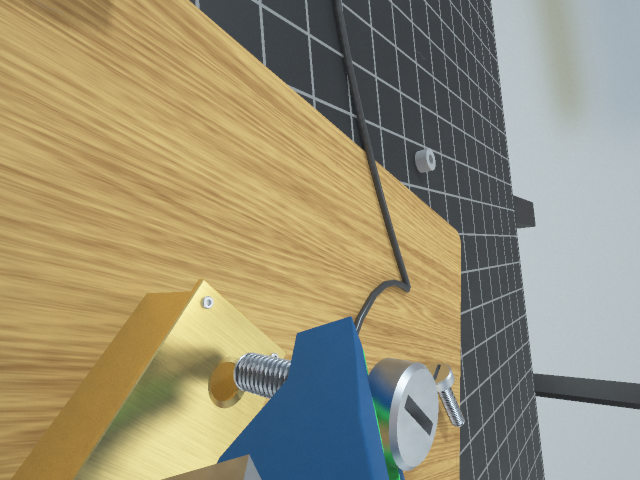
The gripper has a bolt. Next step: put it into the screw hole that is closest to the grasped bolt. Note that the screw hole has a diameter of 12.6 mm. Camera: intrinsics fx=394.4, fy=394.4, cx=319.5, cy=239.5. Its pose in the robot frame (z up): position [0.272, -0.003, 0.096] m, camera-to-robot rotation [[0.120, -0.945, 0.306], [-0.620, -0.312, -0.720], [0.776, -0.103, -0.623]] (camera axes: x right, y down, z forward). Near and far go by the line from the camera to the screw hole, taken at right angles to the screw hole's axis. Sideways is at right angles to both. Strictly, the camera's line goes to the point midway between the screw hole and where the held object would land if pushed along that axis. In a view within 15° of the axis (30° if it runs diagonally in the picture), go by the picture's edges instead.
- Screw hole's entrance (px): (228, 381)
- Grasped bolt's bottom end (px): (247, 370)
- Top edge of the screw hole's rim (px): (233, 362)
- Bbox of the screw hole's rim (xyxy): [212, 362, 243, 402]
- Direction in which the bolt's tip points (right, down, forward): [-0.77, 0.04, 0.64]
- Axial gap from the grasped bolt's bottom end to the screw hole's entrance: 8.9 mm
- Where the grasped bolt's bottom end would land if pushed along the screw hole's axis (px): (229, 368)

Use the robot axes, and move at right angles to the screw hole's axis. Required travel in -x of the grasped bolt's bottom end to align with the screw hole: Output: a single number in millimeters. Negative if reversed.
+4.3

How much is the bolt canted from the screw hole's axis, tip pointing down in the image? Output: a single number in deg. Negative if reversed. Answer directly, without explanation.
-4

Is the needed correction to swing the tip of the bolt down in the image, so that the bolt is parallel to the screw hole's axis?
Yes

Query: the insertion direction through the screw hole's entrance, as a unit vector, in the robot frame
[0.00, 0.00, -1.00]

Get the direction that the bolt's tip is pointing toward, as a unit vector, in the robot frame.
[0.06, 0.00, -1.00]
